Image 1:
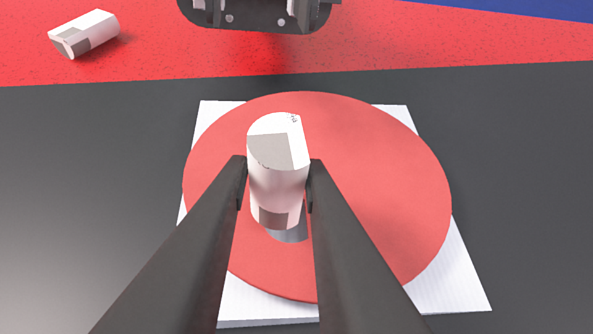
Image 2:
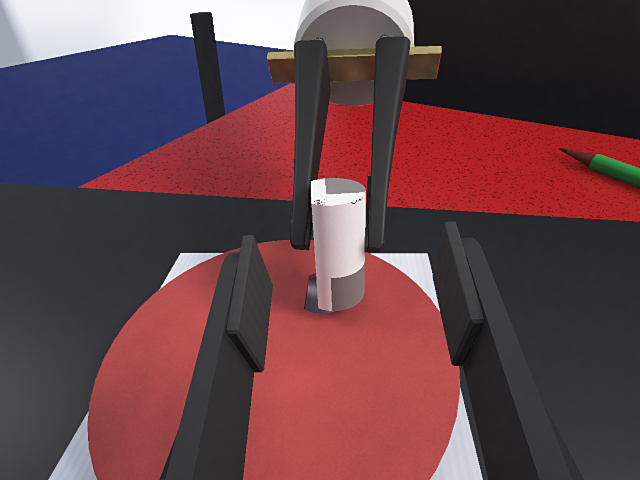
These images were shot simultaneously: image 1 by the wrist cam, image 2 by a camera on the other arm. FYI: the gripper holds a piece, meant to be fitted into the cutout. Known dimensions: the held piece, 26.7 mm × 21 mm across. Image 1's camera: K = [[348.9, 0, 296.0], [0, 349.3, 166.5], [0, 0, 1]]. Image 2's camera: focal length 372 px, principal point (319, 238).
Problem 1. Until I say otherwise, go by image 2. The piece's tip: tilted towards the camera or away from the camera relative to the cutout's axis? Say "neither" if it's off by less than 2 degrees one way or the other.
Towards

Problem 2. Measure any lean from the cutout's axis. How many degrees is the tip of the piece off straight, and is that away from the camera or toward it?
7°, toward the camera

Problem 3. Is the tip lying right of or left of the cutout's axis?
Right

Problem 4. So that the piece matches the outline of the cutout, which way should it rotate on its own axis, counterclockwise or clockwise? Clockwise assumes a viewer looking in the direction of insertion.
Clockwise

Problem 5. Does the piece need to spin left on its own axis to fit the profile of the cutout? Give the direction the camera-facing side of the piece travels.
Yes

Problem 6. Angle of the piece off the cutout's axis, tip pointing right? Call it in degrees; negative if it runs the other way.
-1

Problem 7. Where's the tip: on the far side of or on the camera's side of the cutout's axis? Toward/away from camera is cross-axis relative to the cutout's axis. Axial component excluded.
Camera's side

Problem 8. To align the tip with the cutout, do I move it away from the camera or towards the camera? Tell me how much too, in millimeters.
5.1 mm away

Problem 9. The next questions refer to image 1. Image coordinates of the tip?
(278, 204)

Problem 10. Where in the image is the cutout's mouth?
(290, 218)

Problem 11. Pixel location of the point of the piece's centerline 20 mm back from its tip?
(280, 182)

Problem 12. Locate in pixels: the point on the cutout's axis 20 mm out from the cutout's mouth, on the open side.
(293, 192)

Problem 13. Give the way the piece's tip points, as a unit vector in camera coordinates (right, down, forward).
[-0.08, 0.57, 0.82]

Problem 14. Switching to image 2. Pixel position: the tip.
(334, 291)

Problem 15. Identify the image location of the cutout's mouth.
(322, 291)

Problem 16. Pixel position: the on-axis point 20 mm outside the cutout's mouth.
(320, 258)

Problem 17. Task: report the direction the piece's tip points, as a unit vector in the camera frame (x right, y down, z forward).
[0.05, 0.86, 0.50]

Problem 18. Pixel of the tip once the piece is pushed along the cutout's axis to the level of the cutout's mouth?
(334, 298)

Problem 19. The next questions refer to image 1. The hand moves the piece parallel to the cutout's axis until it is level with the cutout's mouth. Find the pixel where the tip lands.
(278, 210)
